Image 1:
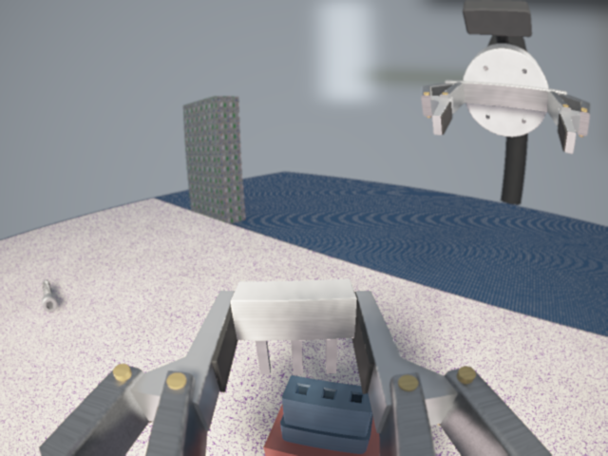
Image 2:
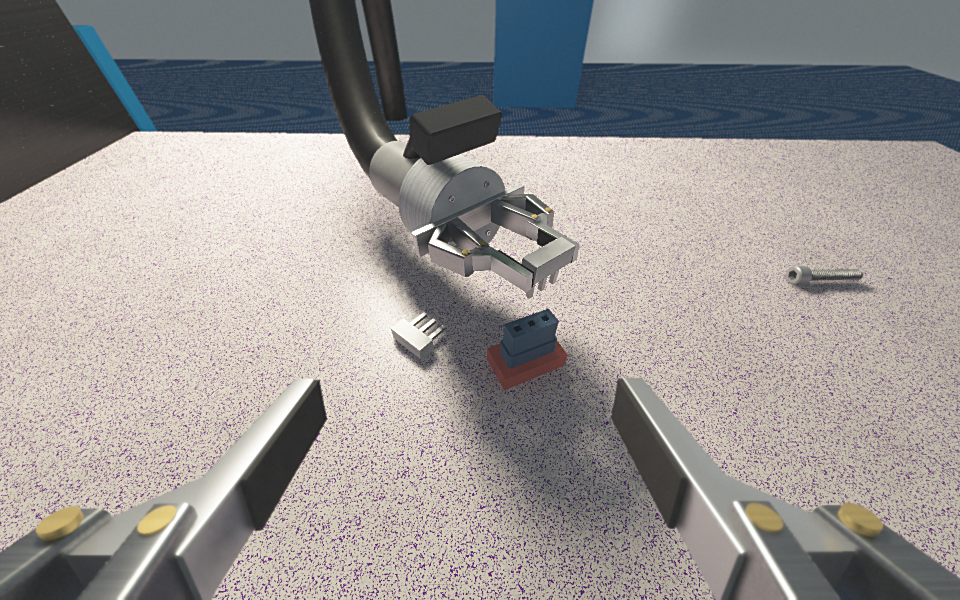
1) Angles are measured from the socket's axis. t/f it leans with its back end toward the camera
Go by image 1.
false
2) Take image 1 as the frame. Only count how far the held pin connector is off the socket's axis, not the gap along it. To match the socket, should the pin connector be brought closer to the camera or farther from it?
Farther
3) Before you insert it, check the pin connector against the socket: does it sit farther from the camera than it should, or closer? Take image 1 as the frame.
Closer
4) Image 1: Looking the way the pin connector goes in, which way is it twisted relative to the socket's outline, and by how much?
Counterclockwise, 15°
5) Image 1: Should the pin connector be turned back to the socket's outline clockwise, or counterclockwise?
clockwise
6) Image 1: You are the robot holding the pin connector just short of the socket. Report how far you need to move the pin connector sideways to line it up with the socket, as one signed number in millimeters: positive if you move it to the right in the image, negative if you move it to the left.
+12.3 mm
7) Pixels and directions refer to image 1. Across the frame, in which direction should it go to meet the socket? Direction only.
right
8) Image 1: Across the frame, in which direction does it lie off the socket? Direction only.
left
